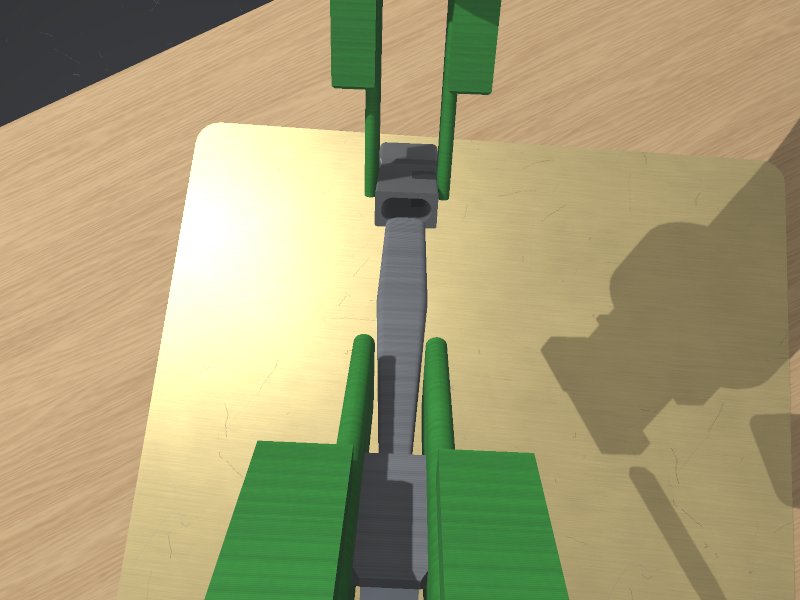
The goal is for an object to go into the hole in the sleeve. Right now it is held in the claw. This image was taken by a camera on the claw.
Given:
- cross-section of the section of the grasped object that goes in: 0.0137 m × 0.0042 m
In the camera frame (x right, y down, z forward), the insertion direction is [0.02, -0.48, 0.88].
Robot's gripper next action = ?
It's lined up and straight, so guide it straight in.

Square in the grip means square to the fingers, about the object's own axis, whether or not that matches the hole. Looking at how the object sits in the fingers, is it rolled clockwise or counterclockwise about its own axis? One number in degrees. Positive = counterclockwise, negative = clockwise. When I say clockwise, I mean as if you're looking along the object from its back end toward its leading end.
0

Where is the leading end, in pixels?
(405, 221)

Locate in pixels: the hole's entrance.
(406, 210)

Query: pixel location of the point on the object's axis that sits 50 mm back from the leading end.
(402, 286)

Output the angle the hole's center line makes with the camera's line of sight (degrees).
20°

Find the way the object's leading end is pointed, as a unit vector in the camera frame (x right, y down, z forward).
[0.02, -0.48, 0.88]

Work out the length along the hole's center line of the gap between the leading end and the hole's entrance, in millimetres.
10.8 mm

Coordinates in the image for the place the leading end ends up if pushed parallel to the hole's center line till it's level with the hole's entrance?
(406, 210)

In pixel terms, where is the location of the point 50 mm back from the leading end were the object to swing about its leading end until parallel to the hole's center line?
(402, 286)

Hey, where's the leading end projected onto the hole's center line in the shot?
(405, 221)
